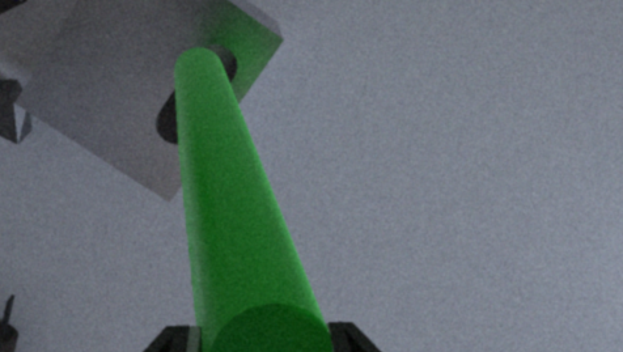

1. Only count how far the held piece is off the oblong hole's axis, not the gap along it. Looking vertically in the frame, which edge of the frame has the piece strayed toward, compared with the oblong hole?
The top edge

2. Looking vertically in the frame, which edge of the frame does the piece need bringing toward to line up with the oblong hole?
The bottom edge

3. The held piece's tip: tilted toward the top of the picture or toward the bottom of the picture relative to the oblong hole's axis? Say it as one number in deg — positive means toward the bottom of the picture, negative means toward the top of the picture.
-5

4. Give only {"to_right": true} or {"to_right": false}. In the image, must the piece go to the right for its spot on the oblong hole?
{"to_right": false}

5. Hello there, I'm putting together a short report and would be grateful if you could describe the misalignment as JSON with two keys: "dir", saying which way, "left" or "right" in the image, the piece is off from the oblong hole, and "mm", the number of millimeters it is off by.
{"dir": "right", "mm": 4.0}

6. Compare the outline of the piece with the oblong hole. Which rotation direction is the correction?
Clockwise

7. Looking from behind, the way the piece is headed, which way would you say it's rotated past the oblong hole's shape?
Counterclockwise.

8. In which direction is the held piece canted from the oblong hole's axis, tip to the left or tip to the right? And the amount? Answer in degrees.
Left, 7°

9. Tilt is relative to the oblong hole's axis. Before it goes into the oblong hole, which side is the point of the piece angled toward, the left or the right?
It's angled toward the left.
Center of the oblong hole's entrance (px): [196, 95]
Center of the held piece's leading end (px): [200, 113]
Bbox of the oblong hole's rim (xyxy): [155, 45, 237, 143]
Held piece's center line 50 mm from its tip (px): [216, 189]
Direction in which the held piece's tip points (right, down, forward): [-0.13, -0.36, 0.92]
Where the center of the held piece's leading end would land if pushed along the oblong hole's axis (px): [208, 87]
